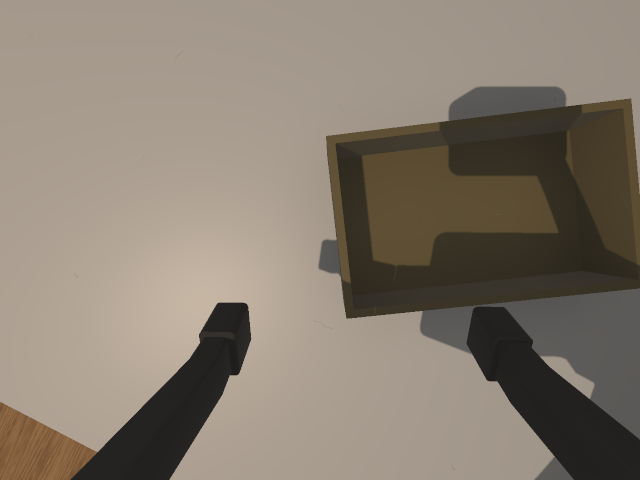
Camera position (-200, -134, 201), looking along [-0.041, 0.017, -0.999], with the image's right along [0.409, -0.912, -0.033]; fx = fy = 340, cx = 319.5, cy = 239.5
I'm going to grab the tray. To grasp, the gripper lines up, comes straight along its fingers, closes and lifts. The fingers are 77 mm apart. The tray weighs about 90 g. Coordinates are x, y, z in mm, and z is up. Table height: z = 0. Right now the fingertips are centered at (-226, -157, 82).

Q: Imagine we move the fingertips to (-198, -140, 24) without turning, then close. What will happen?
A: It's held firmly, and lifts cleanly.
